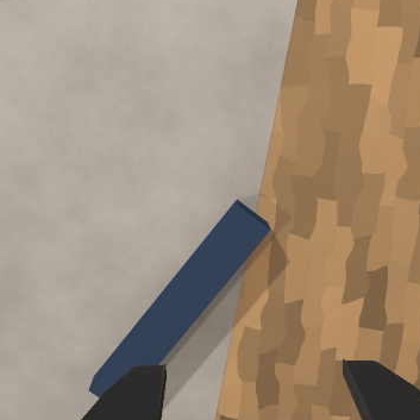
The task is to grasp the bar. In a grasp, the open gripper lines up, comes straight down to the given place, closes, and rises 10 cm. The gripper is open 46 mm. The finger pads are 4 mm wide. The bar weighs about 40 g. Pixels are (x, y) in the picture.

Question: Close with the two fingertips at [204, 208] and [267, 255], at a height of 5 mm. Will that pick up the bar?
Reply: Yes
